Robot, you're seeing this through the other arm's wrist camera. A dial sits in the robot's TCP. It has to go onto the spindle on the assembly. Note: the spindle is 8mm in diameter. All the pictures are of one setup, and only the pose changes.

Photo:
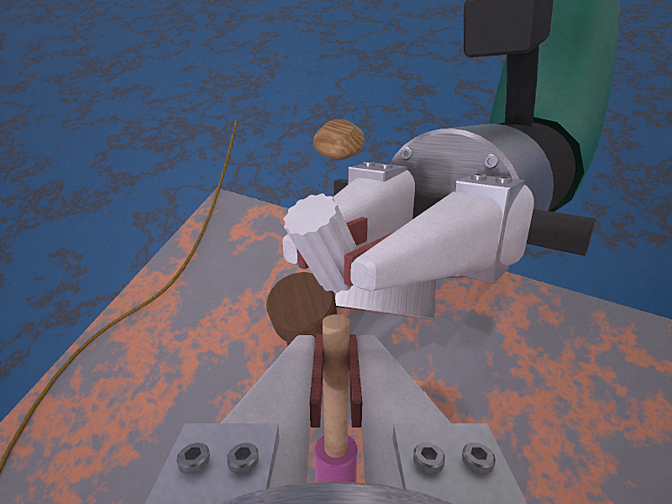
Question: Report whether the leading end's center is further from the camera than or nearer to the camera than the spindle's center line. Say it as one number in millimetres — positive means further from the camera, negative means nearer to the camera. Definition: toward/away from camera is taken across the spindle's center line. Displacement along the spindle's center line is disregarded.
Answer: +1.6
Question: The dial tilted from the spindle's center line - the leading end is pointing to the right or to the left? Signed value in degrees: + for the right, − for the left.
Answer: +19
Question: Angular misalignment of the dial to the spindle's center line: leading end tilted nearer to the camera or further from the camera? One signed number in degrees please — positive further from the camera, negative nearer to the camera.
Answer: +26
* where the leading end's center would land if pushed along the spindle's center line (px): [340, 318]
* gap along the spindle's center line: 15.3 mm

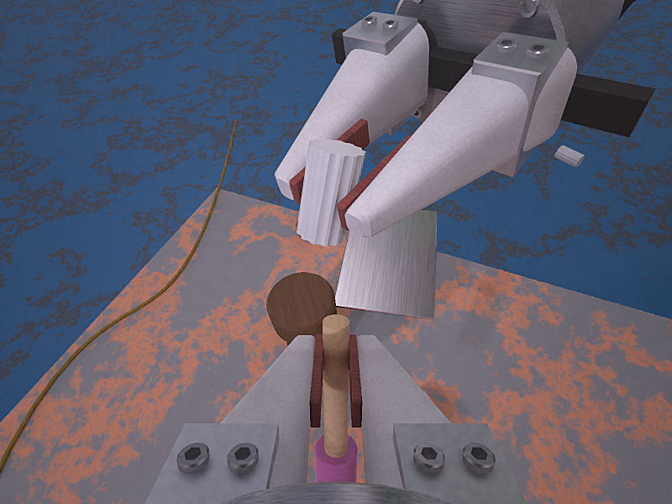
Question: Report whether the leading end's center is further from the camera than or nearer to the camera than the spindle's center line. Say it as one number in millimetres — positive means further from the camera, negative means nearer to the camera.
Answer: +1.3
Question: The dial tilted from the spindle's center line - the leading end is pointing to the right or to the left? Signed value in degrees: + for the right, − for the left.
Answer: -10
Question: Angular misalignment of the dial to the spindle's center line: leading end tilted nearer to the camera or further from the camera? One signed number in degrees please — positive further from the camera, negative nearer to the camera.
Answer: +8
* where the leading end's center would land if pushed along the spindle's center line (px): [323, 319]
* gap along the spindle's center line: 27.2 mm

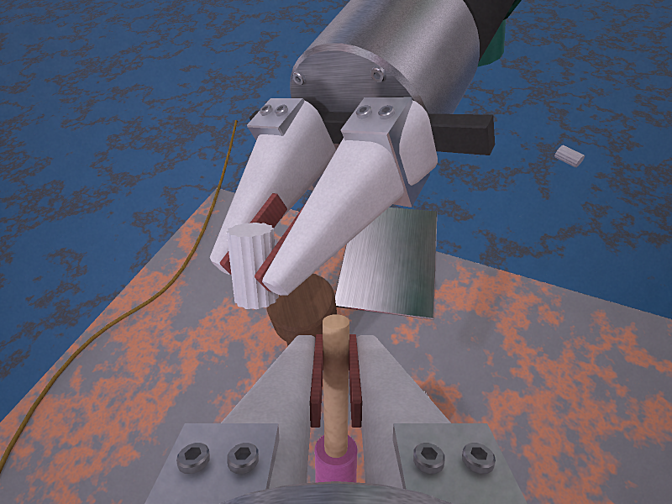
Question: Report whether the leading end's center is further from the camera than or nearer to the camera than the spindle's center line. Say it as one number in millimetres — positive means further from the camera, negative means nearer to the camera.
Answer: +15.7
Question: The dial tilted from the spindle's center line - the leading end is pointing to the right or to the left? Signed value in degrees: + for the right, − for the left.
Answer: 0
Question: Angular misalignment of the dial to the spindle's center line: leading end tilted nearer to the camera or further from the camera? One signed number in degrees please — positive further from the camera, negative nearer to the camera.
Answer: 0
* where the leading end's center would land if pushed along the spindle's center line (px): [256, 300]
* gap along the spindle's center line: 0.8 mm

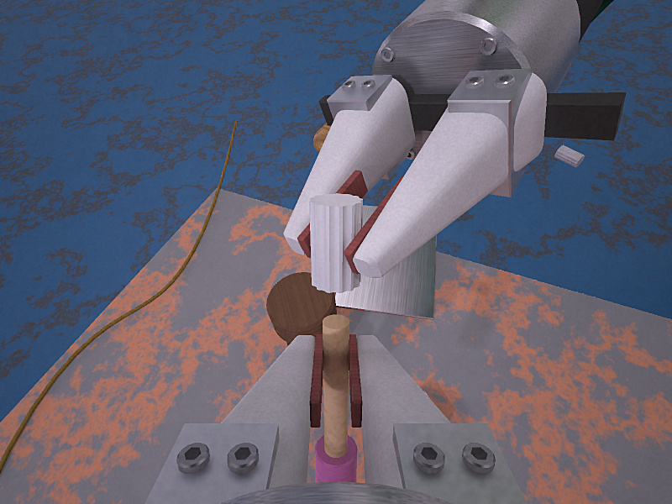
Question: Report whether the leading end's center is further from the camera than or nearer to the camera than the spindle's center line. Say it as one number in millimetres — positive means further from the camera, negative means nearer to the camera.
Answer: 0.0
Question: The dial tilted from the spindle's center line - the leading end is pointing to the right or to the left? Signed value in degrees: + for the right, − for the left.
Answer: 0
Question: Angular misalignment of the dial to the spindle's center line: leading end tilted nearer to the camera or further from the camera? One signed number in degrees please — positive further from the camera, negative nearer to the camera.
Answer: 0
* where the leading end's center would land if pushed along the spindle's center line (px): [336, 321]
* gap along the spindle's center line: 13.2 mm

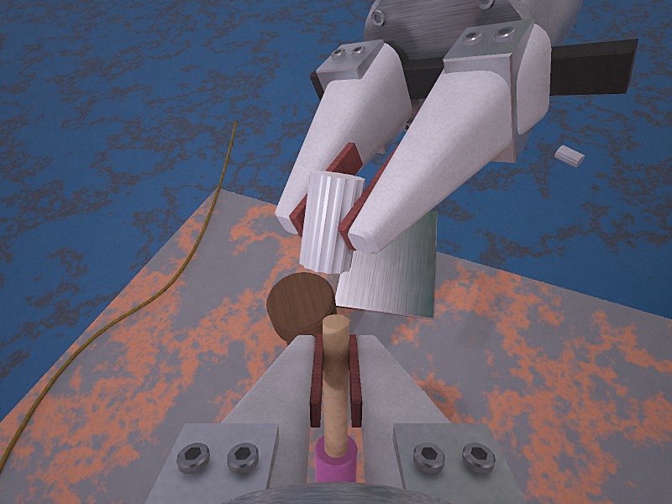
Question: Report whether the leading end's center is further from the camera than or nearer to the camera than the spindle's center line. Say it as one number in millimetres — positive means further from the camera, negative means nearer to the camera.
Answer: -3.6
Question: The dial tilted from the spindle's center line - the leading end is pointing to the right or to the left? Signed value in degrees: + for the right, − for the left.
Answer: -8
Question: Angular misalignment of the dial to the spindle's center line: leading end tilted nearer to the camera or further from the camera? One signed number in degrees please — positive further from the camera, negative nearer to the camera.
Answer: -5
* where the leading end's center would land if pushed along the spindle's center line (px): [325, 328]
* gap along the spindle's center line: 20.2 mm

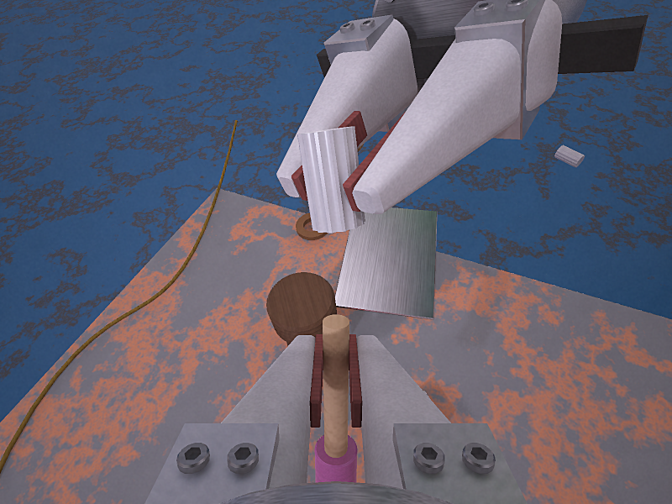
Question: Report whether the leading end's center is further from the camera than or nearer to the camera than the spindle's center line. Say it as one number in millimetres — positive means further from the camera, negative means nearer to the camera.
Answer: -1.8
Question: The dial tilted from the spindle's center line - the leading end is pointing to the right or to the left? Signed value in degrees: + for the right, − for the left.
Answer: +8
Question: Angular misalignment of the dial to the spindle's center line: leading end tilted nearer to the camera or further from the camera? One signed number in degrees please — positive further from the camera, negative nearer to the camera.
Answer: -3
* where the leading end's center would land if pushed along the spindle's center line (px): [338, 325]
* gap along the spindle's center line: 30.7 mm

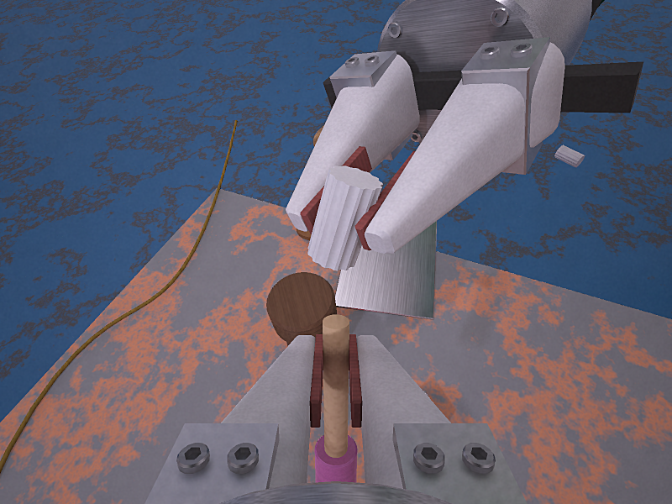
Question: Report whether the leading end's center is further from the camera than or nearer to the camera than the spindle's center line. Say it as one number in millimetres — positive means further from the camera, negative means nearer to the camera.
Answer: +1.2
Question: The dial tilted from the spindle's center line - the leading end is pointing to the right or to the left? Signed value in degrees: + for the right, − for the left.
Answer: -15
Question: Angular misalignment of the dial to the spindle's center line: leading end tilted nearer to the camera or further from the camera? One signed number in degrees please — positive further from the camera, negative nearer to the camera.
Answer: +10
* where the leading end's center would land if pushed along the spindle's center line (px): [332, 319]
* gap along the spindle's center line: 20.7 mm

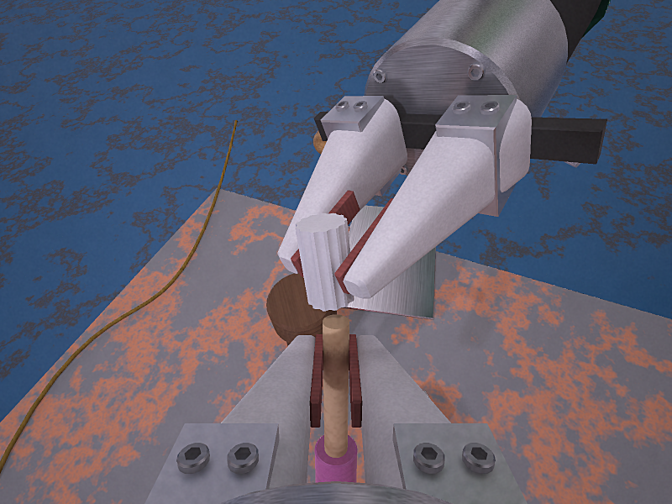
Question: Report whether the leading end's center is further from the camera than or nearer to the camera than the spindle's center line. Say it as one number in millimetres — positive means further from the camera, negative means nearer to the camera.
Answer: +1.8
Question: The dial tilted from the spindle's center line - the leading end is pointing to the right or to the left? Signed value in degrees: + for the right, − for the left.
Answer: +7
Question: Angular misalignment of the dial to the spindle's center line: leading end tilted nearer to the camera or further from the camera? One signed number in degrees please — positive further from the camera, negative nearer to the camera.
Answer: +3
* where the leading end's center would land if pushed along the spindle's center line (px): [331, 318]
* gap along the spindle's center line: 7.1 mm
